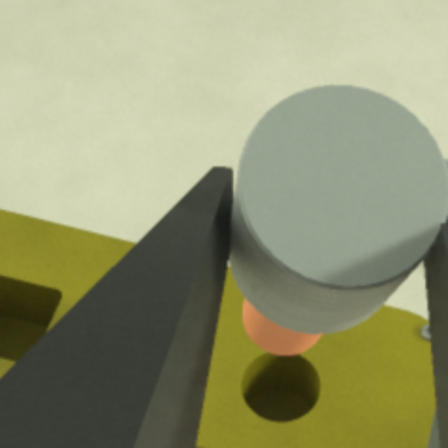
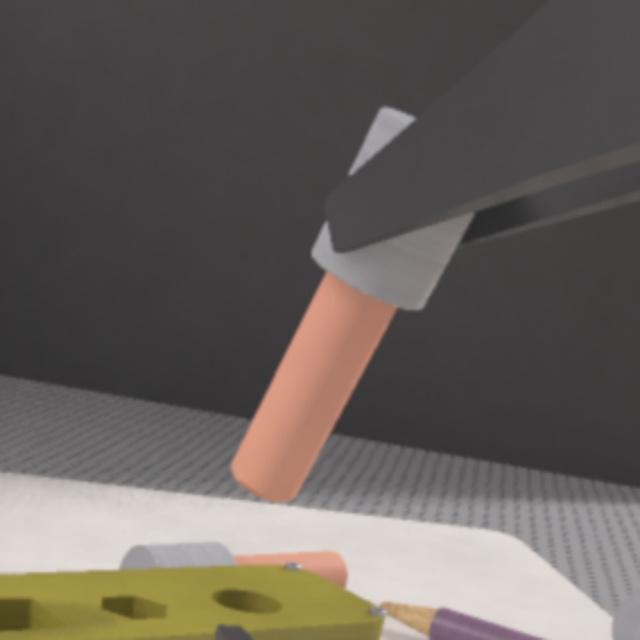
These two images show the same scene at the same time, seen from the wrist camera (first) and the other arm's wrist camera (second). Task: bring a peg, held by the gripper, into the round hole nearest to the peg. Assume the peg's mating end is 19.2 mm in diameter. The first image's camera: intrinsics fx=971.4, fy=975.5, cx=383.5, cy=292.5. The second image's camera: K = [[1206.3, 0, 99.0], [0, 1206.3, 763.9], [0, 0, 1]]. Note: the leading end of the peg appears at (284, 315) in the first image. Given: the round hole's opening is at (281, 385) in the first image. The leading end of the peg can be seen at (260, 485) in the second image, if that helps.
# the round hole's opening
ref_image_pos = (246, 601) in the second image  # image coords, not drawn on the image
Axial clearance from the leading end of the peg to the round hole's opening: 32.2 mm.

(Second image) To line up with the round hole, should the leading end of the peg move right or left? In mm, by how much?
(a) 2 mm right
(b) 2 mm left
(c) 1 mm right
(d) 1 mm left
a
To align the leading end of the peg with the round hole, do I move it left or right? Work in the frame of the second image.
right
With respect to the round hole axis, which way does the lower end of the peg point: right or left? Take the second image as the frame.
left
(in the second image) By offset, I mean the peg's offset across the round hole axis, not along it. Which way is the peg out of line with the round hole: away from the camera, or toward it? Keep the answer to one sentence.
It is out of line away from the camera.
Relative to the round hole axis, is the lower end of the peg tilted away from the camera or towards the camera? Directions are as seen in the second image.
away
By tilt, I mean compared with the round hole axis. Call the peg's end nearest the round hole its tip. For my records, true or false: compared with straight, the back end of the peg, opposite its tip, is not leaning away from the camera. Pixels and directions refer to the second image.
True
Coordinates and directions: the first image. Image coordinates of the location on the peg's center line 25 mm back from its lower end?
(295, 291)
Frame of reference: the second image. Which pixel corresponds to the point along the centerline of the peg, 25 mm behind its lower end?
(303, 402)
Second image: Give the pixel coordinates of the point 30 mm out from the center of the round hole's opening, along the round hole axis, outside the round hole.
(266, 495)
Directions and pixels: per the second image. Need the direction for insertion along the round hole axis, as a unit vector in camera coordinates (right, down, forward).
[-0.12, 0.89, 0.44]
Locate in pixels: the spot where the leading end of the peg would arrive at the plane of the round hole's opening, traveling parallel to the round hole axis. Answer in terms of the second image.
(240, 599)
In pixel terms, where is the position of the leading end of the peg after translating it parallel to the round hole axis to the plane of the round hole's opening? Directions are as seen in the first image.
(278, 378)
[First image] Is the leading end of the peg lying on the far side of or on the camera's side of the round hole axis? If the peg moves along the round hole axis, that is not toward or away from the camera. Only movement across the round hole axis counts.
far side
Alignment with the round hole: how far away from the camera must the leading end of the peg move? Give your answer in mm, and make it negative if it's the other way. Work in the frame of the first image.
-2
